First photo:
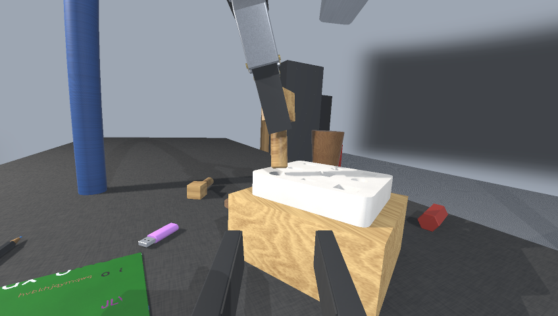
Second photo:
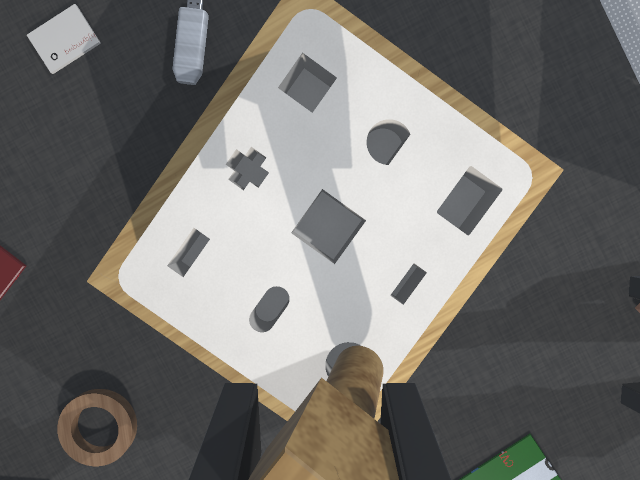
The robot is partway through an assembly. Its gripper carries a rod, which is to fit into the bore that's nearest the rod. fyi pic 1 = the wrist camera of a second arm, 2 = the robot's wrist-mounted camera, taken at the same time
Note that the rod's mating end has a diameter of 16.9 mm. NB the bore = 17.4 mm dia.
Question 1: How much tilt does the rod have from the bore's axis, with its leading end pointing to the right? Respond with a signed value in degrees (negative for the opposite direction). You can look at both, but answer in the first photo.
3

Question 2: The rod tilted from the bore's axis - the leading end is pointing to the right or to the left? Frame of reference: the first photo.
Right

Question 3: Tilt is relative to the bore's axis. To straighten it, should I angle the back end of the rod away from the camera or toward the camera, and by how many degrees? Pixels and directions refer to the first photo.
Toward the camera, 13 degrees

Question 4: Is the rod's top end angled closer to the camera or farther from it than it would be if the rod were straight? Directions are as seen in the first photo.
It's angled farther from the camera.

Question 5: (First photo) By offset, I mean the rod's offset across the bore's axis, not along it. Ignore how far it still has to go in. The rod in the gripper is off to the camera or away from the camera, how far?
To the camera, 3.4 mm.

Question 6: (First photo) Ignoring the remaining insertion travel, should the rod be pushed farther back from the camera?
Yes.
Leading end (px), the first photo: (279, 168)
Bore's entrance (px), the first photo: (277, 173)
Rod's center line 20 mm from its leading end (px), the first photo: (279, 148)
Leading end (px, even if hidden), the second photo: (359, 367)
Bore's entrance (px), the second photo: (348, 365)
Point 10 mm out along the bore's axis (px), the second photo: (350, 375)
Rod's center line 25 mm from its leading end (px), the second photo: (348, 400)
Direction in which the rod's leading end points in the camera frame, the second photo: [0.22, -0.11, 0.97]
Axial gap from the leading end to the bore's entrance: 6.3 mm
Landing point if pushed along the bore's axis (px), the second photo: (358, 361)
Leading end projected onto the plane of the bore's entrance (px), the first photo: (279, 174)

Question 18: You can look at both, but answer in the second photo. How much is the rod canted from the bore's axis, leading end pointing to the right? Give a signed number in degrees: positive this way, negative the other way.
13

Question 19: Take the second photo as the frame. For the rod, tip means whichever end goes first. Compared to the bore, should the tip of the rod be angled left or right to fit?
Left.
